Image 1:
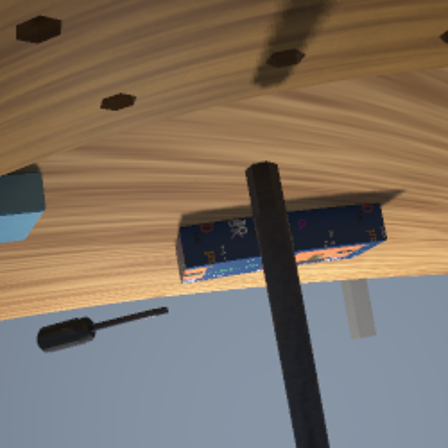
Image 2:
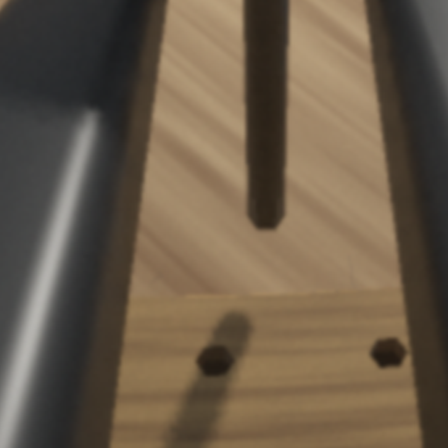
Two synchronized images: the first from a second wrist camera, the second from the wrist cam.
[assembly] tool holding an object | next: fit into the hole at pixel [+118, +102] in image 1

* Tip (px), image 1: [260, 165]
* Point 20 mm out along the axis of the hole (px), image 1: [133, 213]
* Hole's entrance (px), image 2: [388, 352]
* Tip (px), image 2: [266, 217]
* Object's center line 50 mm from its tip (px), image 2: [266, 31]
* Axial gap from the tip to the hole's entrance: 10.2 mm
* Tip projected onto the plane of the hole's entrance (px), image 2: [266, 246]
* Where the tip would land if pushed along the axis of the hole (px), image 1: [251, 118]
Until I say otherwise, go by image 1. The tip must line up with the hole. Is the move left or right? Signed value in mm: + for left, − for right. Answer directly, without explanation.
22.6
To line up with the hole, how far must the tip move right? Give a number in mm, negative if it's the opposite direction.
-22.6
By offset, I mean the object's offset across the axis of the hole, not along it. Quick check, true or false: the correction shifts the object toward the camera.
True
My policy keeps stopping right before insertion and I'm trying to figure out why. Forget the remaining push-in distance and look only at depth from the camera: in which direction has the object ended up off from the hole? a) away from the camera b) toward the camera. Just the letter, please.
a
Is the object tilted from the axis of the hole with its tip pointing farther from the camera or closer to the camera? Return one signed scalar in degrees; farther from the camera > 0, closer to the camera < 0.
0
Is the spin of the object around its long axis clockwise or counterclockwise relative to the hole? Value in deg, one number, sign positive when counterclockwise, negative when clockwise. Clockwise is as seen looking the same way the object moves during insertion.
-2
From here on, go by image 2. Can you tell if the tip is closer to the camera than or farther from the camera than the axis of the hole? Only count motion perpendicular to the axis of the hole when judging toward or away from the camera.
Farther
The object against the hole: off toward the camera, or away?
away
